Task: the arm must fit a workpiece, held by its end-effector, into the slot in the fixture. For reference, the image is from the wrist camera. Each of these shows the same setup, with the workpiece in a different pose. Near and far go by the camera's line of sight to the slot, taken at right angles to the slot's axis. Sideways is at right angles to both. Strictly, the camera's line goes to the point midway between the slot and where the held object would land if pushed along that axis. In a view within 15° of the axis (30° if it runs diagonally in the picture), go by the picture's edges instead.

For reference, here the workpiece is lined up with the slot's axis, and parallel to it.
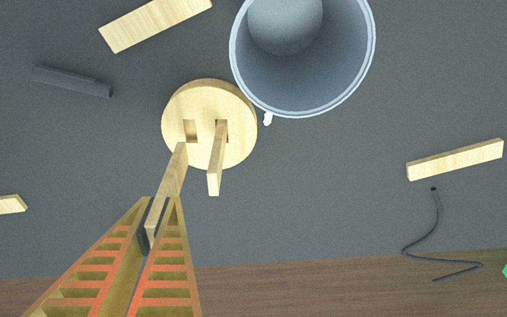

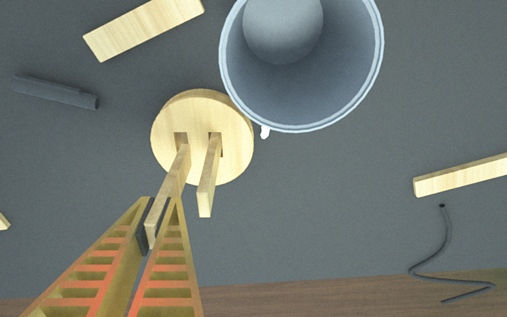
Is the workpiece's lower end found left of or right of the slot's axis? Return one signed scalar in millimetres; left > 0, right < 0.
-5.4
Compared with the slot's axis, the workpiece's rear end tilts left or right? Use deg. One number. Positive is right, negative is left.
-2

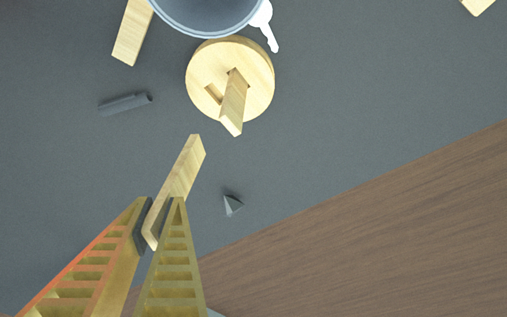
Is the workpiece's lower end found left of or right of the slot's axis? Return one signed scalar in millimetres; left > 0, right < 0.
1.8
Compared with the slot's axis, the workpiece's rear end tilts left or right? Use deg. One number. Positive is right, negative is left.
-6

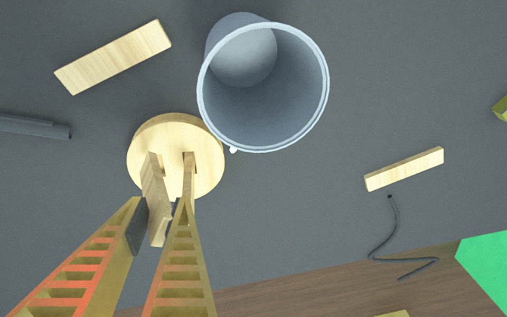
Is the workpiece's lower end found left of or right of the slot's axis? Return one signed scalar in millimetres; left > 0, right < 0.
7.5
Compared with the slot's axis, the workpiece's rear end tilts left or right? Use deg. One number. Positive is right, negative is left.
12
